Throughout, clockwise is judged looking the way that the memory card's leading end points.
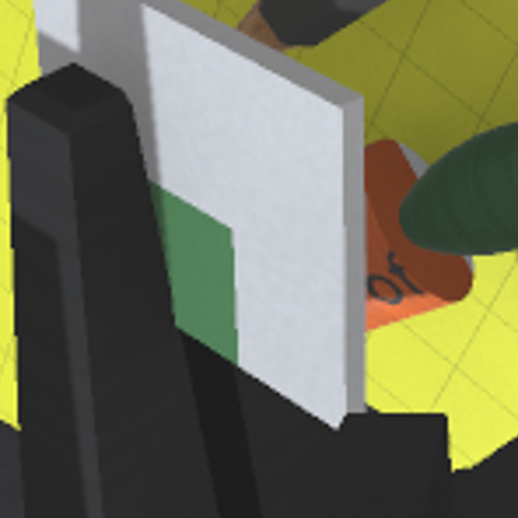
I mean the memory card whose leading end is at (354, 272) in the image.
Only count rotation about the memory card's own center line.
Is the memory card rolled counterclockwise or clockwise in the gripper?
Counterclockwise
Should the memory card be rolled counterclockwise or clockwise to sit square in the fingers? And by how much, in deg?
6° clockwise
